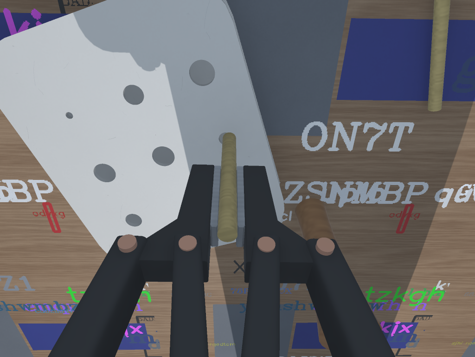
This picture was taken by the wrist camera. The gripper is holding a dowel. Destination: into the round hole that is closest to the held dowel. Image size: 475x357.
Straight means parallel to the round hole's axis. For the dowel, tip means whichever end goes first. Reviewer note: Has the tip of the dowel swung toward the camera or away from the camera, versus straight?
The tip has swung 2° toward the camera.
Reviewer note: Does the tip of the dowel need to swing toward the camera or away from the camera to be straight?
The tip needs to swing 2° away from the camera.
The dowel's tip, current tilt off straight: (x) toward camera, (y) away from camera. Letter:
x
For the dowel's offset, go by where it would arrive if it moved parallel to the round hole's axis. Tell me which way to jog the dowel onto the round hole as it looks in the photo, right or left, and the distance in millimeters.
Left, 1.6 millimeters
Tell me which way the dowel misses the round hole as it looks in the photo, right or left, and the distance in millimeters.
Right, 1.6 millimeters
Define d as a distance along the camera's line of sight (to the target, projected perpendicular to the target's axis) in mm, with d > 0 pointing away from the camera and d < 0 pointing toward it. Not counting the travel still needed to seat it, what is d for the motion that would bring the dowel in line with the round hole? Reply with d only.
2.6
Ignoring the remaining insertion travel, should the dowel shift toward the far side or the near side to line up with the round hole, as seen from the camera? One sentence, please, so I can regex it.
It should shift toward the far side.
